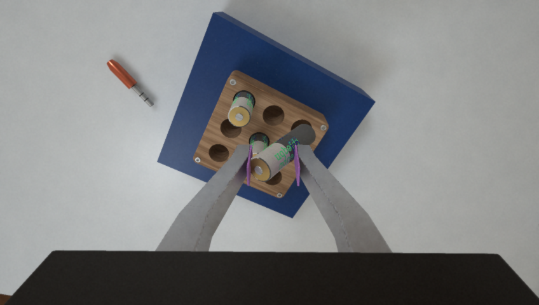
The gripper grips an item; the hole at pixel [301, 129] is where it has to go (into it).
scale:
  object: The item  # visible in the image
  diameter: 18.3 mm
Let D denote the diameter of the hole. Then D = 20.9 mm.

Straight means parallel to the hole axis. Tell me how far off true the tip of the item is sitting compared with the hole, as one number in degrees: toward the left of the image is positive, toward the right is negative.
-33°
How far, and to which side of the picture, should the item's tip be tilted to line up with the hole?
33° to the left
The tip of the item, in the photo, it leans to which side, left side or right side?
right
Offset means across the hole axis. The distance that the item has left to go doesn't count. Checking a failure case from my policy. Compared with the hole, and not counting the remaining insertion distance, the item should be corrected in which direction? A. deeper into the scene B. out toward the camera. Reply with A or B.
A
